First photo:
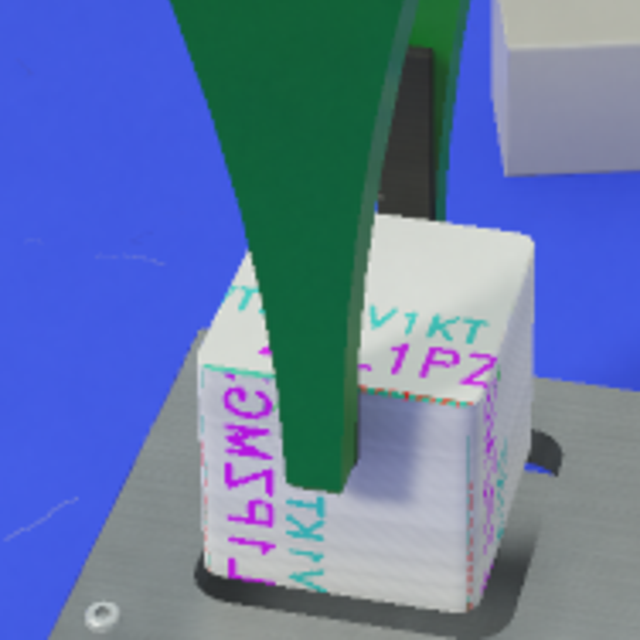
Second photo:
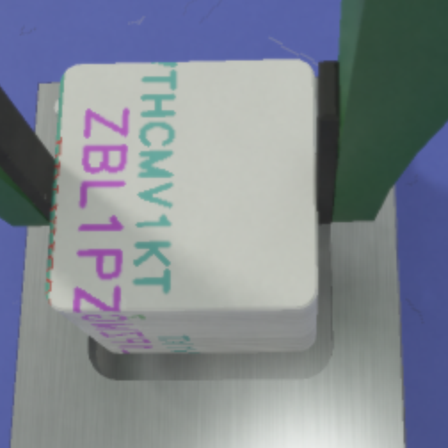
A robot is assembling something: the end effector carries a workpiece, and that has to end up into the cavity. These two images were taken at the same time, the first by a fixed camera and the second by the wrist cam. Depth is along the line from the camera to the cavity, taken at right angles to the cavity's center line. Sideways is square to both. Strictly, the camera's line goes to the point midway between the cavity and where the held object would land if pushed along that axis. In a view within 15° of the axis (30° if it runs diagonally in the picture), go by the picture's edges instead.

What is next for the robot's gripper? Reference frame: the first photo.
It's lined up and straight, so guide it straight in.
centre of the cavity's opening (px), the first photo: (383, 512)
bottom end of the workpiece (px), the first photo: (372, 503)
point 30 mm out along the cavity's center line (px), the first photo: (382, 311)
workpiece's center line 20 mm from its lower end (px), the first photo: (371, 370)
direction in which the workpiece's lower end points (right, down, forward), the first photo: [-0.03, 0.89, 0.46]
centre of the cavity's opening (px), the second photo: (211, 260)
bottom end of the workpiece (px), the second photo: (210, 249)
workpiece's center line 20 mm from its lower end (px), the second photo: (194, 208)
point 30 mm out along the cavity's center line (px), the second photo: (185, 195)
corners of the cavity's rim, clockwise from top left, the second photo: (99, 151), (329, 146), (333, 379), (85, 380)
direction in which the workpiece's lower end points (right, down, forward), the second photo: [0.05, 0.27, 0.96]
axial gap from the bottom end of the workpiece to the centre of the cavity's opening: 1.2 mm
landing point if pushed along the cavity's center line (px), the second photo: (211, 251)
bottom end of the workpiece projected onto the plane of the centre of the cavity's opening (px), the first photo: (372, 510)
